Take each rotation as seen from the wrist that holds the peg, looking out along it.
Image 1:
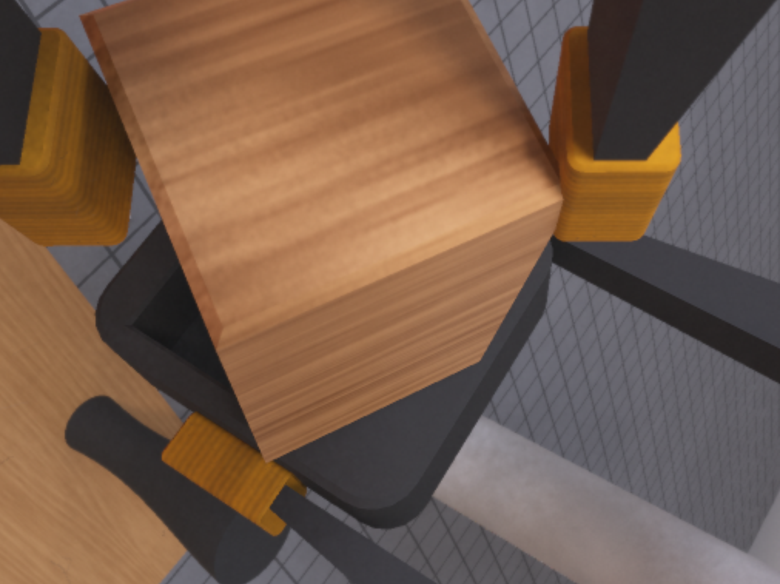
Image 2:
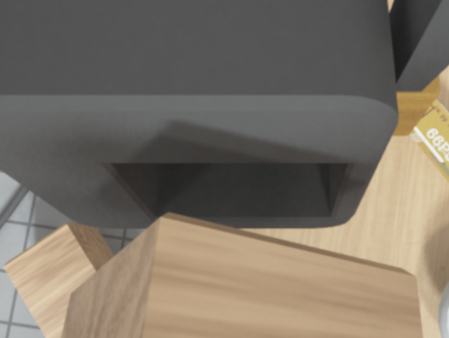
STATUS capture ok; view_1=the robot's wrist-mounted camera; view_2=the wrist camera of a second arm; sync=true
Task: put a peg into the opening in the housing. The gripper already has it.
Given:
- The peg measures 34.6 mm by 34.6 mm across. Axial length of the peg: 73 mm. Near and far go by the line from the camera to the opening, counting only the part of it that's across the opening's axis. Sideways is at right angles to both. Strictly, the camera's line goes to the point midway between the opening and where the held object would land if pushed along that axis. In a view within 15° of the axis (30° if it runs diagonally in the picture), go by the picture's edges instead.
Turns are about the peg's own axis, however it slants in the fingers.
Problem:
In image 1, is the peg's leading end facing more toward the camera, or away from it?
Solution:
away

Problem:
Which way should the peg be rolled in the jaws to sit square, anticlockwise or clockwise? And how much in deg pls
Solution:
clockwise, 26.2°

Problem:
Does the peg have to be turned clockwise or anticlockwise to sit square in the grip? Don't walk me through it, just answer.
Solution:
clockwise
